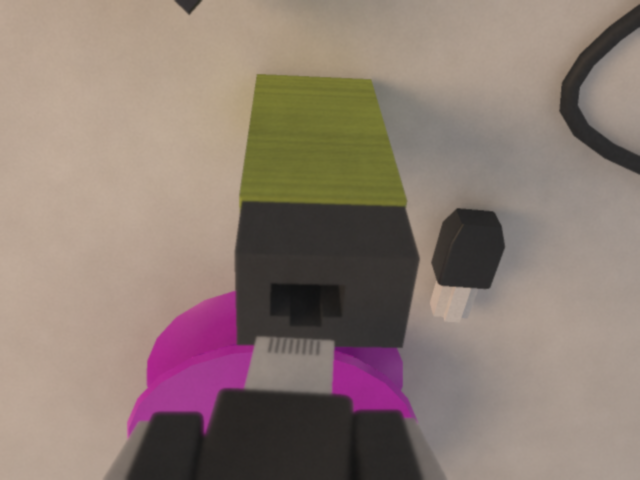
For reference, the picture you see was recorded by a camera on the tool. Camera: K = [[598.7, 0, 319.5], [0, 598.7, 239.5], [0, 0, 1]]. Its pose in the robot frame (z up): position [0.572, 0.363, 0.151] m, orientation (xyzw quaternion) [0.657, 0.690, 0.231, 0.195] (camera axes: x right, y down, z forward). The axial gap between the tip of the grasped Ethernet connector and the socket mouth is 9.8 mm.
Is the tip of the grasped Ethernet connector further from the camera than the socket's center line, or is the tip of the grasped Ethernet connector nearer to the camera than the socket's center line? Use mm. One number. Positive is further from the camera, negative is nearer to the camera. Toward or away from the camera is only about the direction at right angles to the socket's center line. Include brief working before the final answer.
Tip at (295, 355), socket at (307, 300)
Gap along the axis ≈ 9.8 mm
Pushed straight in, it lands at (295, 312)
Its miss has a component of 11.6 px further from the camera
Scale that way ≈ 4.58 px/mm
Offset = 11.6 / 4.58 = 2.5 mm
=> +2.5
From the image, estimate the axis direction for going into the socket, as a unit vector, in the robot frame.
[0.00, 0.00, -1.00]
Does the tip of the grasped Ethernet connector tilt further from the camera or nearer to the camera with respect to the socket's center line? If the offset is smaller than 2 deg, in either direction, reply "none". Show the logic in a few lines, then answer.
Tip at (295, 355)
20 mm back along its center line: (281, 455)
If it were straight, that would be at (295, 472)
The difference has a component of 15.0 px nearer to the camera
At about 4.87 px/mm, that's 15.0 / 4.87 = 3.1 mm
Its tail end leans asin(3.1 / 20) = 9° that way, so its tip points further from the camera
=> Further
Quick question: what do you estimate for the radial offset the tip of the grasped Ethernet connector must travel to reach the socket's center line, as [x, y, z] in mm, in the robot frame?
[-2.6, 1.8, 0.0]
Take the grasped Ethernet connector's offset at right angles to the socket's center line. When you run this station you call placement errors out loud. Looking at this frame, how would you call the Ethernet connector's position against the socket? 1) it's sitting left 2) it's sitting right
1
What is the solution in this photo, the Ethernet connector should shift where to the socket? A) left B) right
B
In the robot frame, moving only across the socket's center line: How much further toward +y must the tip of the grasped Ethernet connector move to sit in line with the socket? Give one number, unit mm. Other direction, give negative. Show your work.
Move to the right ≈ 2.0 mm, along [-0.05, 1.00, 0.00]
Move further from the camera ≈ -2.5 mm, along [1.00, 0.05, 0.00]
y: 2.0 × 1.0 + -2.5 × 0.05 = 1.9 mm
=> +1.9
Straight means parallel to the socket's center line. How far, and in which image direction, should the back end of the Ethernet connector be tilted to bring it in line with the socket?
5° to the right
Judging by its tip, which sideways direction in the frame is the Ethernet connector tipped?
Right
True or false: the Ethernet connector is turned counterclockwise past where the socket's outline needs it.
True
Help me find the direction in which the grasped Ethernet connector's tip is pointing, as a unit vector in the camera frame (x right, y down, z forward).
[0.05, -0.44, 0.90]
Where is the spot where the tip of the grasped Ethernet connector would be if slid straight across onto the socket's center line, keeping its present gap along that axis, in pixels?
(308, 343)
